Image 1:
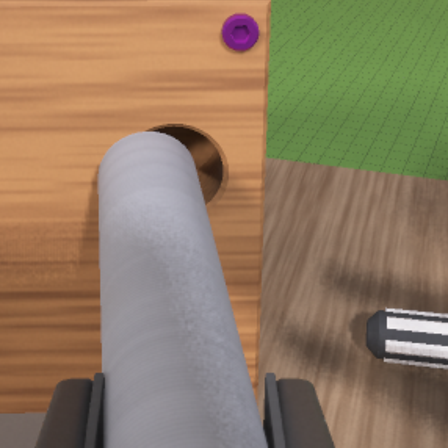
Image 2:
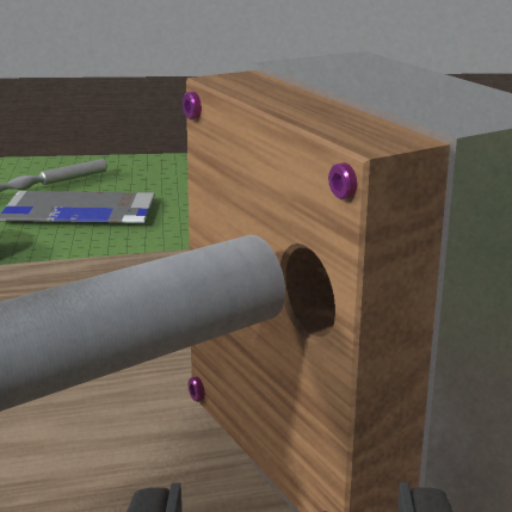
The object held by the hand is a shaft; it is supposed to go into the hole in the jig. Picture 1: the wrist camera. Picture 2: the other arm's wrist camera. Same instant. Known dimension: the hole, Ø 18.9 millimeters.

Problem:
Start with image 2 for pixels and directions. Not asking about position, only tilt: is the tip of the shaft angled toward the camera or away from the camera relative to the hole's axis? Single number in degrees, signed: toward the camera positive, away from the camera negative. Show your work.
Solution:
Tip at [259, 276]
50 mm back along its center line: [20, 349]
If it were straight, that would be at [12, 339]
The difference has a component of 4.4 px toward the camera
At about 1.25 px/mm, that's 4.4 / 1.25 = 3.5 mm
Its tail end leans asin(3.5 / 50) = 4° that way, so its tip points away from the camera
Answer: -4
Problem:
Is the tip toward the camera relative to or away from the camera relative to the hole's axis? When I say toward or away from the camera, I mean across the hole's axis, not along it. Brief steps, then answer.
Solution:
Image 2: tip at [259, 276], hole at [305, 293]
Image 1: tip at [147, 176], hole at [174, 174]
Let g be the gap along the axis, d the offset away from image 2's camera, and s the offset downward in image 2
s ≈ -5.6 mm
In image 2 it looks 8.3 mm out along the axis: 0.86 g + 0.5 d + 0.01 s = 8.3
In image 1 it looks -4.8 mm across the axis (right is positive): -0.87 d + 0.5 s = -4.8
Solving: g = 8.4 mm, d = 2.3 mm
Answer: Away
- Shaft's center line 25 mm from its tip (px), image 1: [157, 249]
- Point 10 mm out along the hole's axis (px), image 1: [174, 199]
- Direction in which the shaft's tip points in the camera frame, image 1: [-0.10, -0.33, 0.94]
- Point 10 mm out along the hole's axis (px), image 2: [264, 304]
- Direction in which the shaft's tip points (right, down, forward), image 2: [0.80, -0.19, 0.58]
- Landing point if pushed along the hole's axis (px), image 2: [293, 268]
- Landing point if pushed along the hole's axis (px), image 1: [148, 156]
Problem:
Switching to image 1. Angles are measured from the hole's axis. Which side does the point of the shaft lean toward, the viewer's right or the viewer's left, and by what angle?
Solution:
The viewer's left, 5°
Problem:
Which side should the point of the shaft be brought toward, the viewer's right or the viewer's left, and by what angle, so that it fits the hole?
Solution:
The viewer's right, 5°
